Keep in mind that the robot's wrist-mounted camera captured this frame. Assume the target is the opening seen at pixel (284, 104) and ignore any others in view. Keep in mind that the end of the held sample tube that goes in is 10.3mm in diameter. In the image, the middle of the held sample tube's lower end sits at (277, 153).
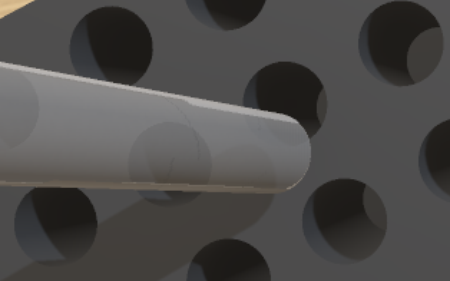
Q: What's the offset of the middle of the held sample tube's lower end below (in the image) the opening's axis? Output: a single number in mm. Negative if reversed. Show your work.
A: Tip at (277, 153), opening at (284, 104)
Gap along the axis ≈ 4.6 mm
Pushed straight in, it lands at (287, 152)
Its miss has a component of 48.5 px toward the bottom of the picture
Scale that way ≈ 7.45 px/mm
Offset = 48.5 / 7.45 = 6.5 mm
=> 6.5

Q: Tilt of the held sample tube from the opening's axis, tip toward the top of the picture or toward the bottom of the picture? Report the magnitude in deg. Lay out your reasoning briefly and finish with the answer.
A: Tip at (277, 153)
30 mm back along its center line: (140, 139)
If it were straight, that would be at (195, 163)
The difference has a component of 25.3 px toward the top of the picture
At about 9.79 px/mm, that's 25.3 / 9.79 = 2.6 mm
Its back end leans asin(2.6 / 30) = 5° that way, so its tip points toward the bottom of the picture
=> Down, 5°

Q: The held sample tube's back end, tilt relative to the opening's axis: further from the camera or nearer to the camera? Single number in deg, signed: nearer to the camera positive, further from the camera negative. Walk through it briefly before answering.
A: Tip at (277, 153)
30 mm back along its center line: (140, 139)
If it were straight, that would be at (195, 163)
The difference has a component of 56.2 px further from the camera
At about 9.63 px/mm, that's 56.2 / 9.63 = 5.8 mm
Its back end leans asin(5.8 / 30) = 11° that way, so its tip points nearer to the camera
=> -11

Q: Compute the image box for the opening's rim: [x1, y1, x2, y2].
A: [242, 61, 327, 146]

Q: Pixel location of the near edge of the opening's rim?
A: (327, 103)

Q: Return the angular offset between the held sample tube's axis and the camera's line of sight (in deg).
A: 27°

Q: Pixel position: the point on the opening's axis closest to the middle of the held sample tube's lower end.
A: (275, 103)

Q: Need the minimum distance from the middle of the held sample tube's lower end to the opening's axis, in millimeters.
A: 6.5 mm
